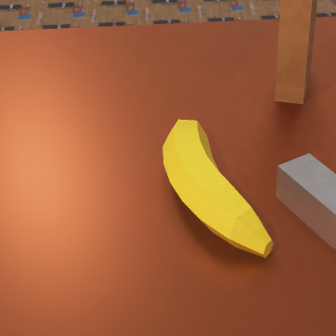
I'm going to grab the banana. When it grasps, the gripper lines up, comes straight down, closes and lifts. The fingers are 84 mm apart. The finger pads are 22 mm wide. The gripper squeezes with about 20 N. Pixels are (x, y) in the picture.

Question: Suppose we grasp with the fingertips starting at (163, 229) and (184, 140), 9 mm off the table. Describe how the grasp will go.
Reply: A finger hits the banana on the way in.
